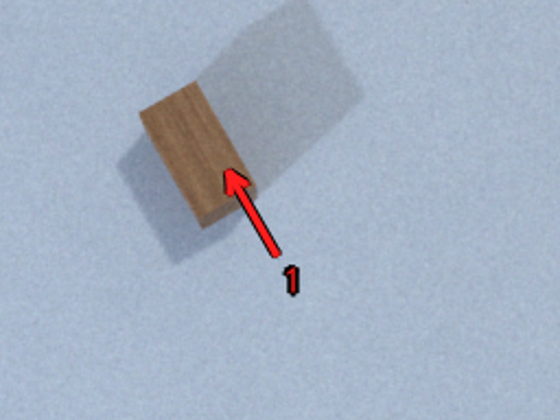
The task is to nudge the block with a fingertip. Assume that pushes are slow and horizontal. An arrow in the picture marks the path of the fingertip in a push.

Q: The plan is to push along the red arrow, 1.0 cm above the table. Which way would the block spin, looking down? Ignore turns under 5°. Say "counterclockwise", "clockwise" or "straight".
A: counterclockwise

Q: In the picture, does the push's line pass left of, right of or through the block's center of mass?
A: Right of it

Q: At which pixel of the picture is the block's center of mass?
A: (199, 157)

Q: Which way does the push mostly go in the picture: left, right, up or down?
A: up

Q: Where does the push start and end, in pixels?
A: From (276, 254) to (229, 173)
